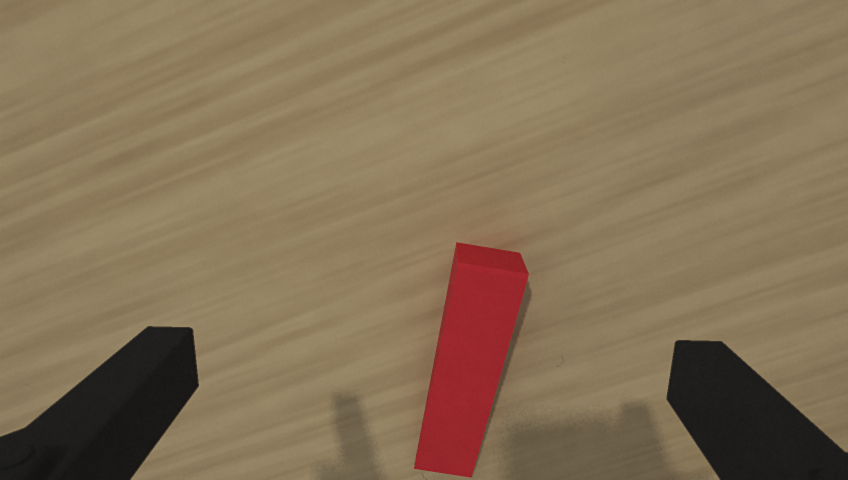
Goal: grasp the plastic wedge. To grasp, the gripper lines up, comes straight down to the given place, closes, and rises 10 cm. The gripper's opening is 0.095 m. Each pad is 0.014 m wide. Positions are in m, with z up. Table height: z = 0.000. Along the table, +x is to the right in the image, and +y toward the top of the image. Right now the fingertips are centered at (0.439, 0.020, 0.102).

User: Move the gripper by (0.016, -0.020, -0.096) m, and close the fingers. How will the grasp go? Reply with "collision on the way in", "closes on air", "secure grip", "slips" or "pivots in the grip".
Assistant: secure grip

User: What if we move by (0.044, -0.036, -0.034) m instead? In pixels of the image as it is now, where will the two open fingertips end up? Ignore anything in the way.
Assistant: (418, 418) and (771, 428)

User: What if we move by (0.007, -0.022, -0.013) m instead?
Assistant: (258, 418) and (670, 429)

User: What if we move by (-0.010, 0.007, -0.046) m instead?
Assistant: (222, 252) and (574, 261)

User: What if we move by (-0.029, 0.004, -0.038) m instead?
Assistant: (140, 274) and (505, 283)

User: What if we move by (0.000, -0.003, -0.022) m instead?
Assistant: (233, 325) and (633, 335)

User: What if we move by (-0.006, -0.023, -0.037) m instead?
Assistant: (235, 370) and (587, 380)

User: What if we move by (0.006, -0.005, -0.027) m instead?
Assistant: (264, 324) and (650, 334)
